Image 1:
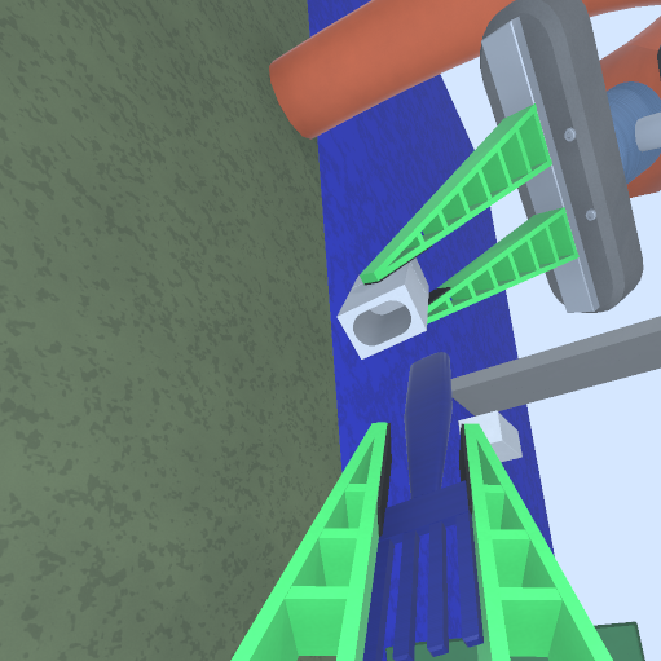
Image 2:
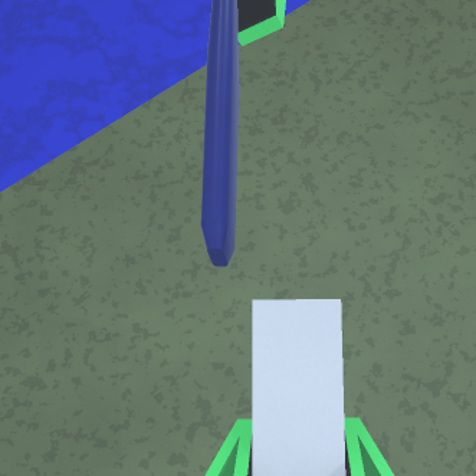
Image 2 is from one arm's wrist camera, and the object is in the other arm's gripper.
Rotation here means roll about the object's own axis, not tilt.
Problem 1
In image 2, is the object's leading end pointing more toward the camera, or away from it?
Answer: Toward
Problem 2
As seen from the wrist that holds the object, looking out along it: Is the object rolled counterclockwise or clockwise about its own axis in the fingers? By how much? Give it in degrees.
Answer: Counterclockwise, 24°
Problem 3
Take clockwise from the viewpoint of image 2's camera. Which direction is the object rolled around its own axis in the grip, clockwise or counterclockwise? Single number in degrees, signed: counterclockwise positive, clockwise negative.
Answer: -24
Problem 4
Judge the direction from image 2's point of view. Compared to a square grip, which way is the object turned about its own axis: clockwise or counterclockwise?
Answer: Clockwise
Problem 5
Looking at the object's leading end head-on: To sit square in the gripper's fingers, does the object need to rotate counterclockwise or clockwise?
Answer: Counterclockwise
